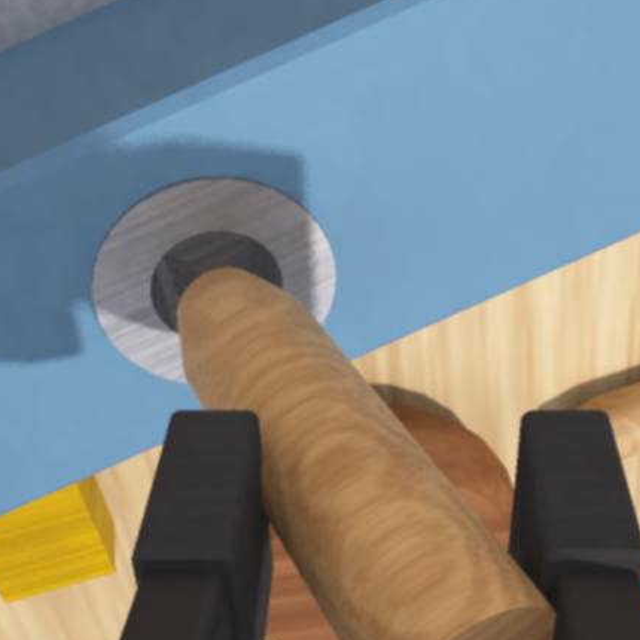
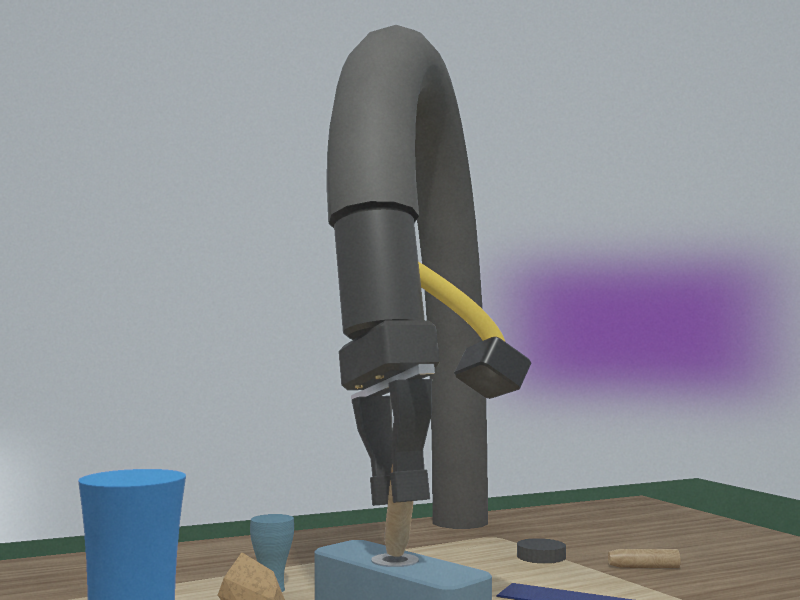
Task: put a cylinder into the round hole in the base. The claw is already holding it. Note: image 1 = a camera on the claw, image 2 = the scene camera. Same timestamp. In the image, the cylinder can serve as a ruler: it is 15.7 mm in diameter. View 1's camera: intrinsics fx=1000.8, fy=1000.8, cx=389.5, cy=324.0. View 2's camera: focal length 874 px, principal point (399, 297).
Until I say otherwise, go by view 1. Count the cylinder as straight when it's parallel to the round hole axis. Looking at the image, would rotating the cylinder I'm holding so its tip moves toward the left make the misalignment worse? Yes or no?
Yes

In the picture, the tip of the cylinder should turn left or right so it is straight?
right

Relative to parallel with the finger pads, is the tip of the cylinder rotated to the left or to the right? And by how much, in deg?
left, 27.8°

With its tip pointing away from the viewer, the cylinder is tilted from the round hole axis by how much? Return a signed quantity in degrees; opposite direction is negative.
-0.9

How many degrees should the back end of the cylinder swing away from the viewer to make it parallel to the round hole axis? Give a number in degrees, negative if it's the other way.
-0.9
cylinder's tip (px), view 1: (221, 307)
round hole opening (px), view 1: (217, 288)
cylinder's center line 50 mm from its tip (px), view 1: (426, 600)
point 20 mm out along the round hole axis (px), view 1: (235, 386)
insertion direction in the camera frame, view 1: [-0.23, -0.55, 0.80]
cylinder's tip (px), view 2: (395, 552)
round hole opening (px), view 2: (395, 559)
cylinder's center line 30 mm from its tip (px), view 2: (400, 507)
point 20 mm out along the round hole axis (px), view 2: (395, 526)
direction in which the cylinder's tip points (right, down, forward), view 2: [-0.10, 0.98, 0.19]
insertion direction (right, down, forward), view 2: [0.00, 1.00, -0.03]
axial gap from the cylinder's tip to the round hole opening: 4 mm
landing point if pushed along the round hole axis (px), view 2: (395, 559)
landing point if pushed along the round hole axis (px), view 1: (217, 288)

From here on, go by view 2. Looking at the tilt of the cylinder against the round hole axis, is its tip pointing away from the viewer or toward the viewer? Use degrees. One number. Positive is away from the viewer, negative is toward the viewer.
+13.1

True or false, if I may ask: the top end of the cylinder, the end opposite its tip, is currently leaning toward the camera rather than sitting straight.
True
